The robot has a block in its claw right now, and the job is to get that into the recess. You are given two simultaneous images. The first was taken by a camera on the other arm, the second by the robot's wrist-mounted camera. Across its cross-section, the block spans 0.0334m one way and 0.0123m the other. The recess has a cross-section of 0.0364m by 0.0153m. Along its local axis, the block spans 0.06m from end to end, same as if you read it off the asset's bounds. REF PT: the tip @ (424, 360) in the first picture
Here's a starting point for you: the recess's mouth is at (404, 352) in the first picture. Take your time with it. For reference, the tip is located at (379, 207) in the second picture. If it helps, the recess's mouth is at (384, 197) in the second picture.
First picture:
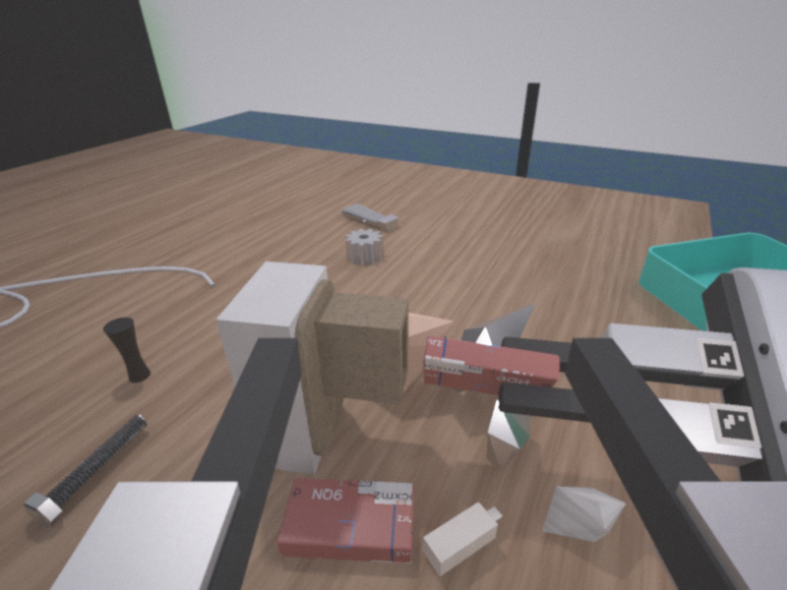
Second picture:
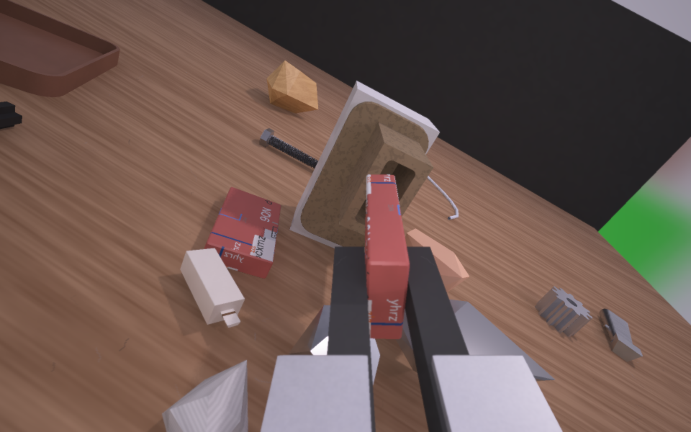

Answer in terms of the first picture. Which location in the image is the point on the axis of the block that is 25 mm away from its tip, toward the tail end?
(475, 368)

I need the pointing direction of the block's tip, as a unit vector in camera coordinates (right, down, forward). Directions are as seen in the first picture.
[-0.98, -0.14, 0.12]

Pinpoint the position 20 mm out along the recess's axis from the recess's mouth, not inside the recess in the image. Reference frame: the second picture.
(388, 216)

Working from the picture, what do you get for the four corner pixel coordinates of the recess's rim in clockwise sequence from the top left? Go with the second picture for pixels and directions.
(389, 158), (417, 172), (380, 231), (353, 220)

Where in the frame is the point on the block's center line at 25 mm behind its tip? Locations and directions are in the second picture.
(381, 238)

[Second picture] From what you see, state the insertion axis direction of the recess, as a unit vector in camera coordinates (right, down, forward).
[0.00, -0.47, 0.88]

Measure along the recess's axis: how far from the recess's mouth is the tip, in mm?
10.6 mm

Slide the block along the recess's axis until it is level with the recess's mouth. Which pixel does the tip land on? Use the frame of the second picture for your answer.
(377, 197)

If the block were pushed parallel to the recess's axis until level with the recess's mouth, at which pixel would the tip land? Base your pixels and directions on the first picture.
(403, 358)

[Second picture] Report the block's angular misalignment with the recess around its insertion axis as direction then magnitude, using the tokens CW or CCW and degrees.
CCW 27

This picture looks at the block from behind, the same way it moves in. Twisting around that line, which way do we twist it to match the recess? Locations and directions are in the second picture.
Clockwise.

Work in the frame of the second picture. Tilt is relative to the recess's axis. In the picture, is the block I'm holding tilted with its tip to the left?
No

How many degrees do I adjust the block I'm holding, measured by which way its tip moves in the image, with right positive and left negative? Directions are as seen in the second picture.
-3°

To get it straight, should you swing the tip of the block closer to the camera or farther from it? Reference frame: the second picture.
farther

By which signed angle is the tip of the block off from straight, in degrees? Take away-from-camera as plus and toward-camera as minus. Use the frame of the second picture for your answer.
-3°

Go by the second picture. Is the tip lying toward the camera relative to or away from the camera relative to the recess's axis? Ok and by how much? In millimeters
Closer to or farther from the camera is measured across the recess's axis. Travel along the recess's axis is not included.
0.7 mm toward

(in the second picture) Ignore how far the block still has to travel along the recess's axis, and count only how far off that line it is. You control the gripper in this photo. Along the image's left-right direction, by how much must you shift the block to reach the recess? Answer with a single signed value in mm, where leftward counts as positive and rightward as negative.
-3.2 mm
